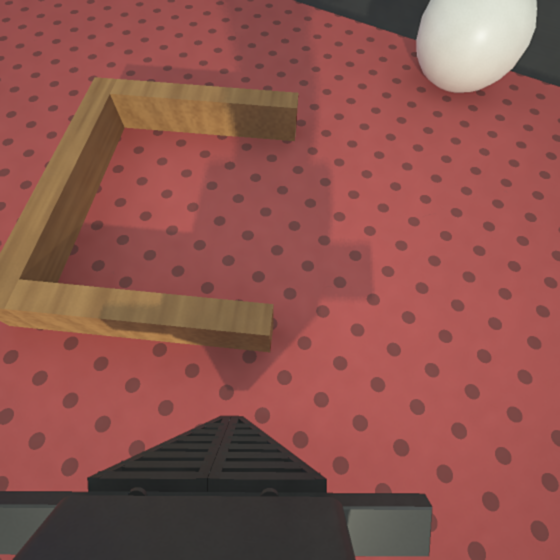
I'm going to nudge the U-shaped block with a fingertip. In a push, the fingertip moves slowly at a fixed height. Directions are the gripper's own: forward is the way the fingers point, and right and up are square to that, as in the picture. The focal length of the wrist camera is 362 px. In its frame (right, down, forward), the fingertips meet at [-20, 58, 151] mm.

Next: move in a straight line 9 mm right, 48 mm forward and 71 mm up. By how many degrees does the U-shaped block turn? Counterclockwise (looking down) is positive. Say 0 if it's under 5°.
18
